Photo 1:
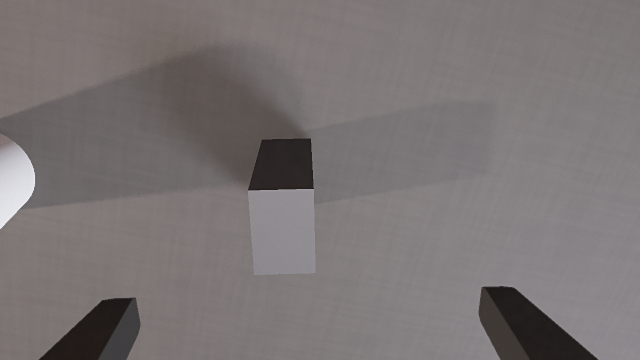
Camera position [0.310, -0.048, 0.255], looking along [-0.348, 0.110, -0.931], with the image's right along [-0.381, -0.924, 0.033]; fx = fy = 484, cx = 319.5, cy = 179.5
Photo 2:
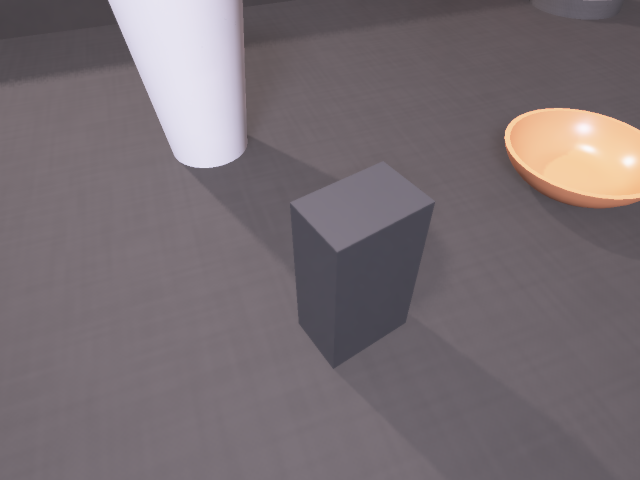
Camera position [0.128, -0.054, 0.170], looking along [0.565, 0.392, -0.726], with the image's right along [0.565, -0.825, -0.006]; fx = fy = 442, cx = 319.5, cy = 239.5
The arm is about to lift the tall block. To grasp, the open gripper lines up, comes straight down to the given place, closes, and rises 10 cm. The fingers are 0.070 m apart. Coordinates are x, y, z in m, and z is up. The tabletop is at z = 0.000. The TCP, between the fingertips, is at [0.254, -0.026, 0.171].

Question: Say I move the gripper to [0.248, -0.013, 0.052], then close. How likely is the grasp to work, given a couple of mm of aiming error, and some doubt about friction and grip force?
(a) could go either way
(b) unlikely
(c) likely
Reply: a
